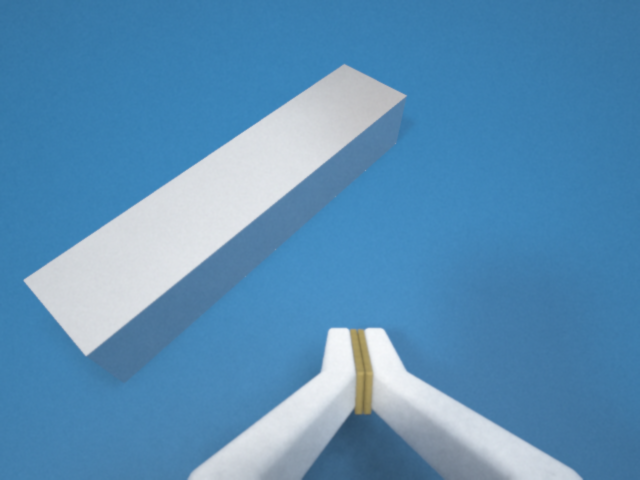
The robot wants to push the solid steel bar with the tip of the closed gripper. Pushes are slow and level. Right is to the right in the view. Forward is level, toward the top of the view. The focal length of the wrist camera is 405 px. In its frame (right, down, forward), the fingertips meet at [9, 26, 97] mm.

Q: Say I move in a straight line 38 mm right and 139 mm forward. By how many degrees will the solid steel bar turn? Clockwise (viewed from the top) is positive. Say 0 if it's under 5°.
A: 0

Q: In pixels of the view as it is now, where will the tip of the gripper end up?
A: [427, 36]
